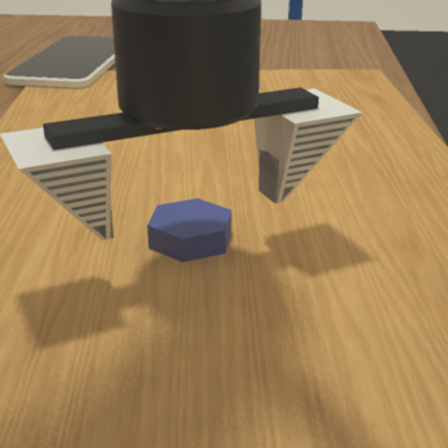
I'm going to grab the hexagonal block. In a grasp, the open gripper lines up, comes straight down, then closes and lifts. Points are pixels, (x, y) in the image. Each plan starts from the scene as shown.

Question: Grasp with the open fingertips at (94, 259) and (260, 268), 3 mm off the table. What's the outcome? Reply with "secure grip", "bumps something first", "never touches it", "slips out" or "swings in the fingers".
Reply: slips out

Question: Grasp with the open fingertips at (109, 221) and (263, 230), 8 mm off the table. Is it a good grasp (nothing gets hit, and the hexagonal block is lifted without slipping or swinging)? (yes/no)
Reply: yes

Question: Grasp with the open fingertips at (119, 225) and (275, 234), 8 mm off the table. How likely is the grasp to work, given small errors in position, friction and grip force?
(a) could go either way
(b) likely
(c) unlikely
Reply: b
